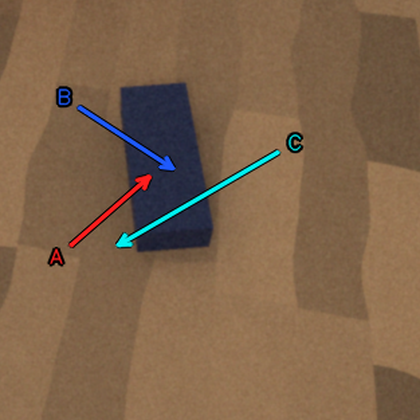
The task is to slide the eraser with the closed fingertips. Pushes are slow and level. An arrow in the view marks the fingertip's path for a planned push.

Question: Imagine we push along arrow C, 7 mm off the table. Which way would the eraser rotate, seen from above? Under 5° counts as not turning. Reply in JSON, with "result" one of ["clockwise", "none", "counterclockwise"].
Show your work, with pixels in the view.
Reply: The push goes from (277, 152) to (118, 244).
In the view, it goes mostly left.
The center of mass is at (162, 163).
The push's line passes below the center of mass.
Pushing left, below the center of mass, turns it clockwise.
Answer: {"result": "clockwise"}
